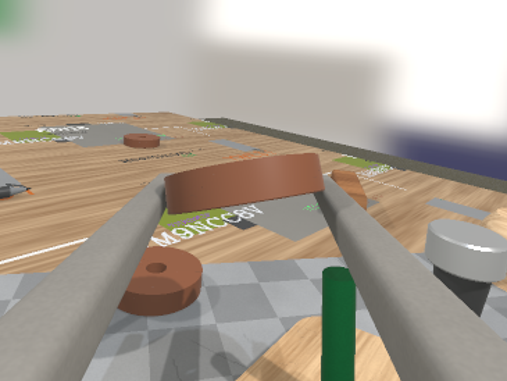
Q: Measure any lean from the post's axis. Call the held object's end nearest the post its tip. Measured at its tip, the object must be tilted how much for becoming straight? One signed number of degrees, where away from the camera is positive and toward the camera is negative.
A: +13.7°
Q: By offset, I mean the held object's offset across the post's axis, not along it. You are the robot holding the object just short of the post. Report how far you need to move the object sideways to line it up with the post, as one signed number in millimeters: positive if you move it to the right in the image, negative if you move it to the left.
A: +24 mm
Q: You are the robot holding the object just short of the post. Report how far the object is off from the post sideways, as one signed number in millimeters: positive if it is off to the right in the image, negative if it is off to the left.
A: -24 mm
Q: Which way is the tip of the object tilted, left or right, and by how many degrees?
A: Right, 10.9 degrees
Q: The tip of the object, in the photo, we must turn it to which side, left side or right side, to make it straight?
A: left
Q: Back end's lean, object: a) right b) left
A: b
